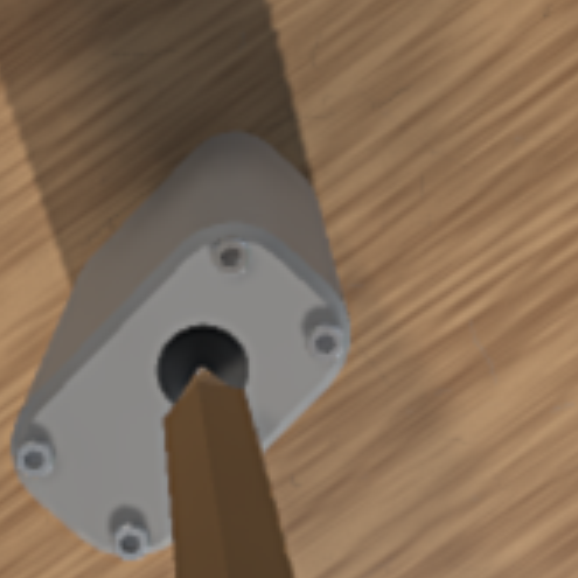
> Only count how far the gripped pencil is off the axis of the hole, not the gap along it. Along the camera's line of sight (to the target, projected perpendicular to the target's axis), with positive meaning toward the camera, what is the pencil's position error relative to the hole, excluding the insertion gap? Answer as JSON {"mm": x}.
{"mm": 5.2}

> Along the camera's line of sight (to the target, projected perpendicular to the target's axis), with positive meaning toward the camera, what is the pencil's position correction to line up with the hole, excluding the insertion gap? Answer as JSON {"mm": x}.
{"mm": -5.2}

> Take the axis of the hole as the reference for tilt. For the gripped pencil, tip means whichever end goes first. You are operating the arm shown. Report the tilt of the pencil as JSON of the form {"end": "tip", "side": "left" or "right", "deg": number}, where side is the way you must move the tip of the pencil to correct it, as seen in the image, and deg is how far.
{"end": "tip", "side": "right", "deg": 6}

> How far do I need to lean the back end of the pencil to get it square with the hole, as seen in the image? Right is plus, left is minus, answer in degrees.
-6°
